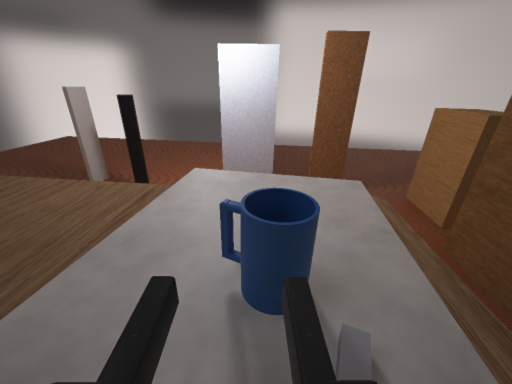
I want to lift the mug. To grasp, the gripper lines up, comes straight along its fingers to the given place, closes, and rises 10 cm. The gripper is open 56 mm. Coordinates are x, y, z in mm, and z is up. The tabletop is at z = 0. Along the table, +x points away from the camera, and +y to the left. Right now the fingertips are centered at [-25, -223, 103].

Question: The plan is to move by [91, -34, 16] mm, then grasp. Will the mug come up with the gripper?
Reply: No.

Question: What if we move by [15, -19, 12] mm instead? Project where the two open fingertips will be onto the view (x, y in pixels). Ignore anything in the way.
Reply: [217, 252] and [313, 253]

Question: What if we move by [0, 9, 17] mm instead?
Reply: [156, 263] and [267, 263]

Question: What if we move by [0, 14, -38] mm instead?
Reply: [161, 333] and [254, 333]

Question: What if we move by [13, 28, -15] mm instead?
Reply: [142, 287] and [233, 288]

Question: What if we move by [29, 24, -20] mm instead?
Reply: [160, 274] and [241, 274]

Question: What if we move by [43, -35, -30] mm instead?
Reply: [245, 272] and [318, 273]
